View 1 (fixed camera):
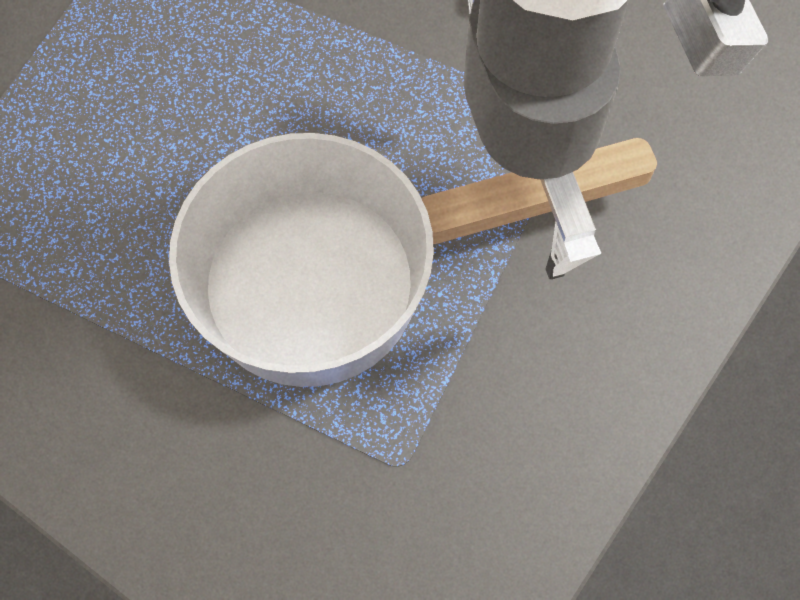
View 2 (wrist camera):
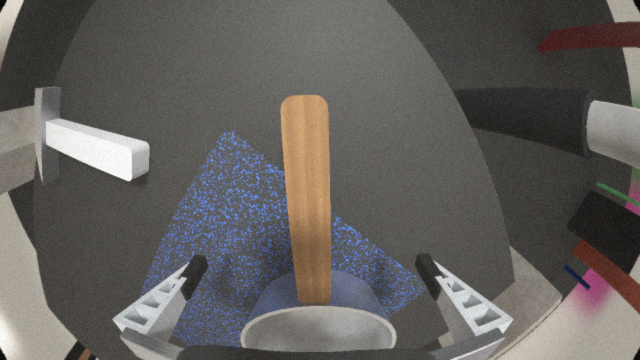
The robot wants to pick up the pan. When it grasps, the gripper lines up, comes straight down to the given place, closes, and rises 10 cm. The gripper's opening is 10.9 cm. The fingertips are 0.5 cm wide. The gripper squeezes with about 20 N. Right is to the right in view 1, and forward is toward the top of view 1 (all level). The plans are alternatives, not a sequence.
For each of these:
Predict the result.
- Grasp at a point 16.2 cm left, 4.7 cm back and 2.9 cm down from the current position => It slips out as the fingers close.
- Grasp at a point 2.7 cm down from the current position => It swings in the fingers, since they grip too far from its center of mass.
